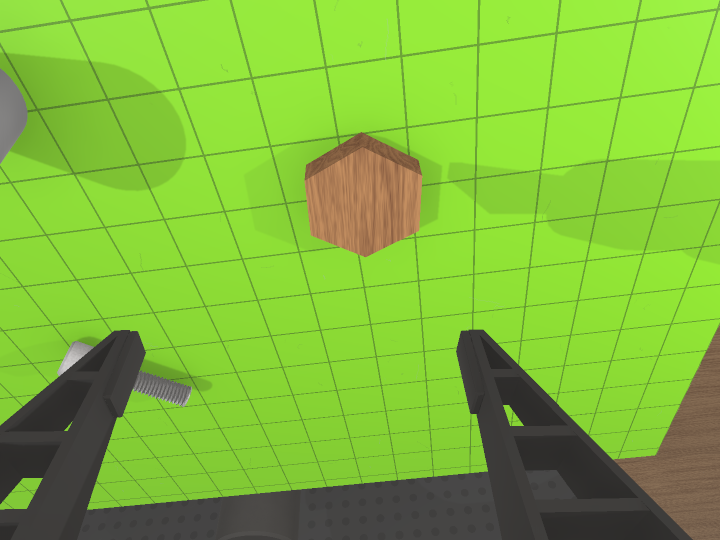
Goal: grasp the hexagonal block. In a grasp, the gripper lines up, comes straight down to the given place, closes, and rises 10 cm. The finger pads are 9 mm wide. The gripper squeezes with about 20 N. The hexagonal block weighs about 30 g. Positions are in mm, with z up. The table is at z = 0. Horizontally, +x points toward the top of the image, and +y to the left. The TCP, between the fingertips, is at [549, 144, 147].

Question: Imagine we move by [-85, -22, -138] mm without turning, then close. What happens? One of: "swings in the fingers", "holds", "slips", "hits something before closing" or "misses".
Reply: misses

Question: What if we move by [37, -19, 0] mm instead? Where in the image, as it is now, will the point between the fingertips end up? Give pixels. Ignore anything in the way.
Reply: [376, 230]

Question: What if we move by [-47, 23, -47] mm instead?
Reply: [260, 331]

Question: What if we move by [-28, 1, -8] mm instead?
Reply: [306, 378]

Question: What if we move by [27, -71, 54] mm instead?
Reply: [714, 470]
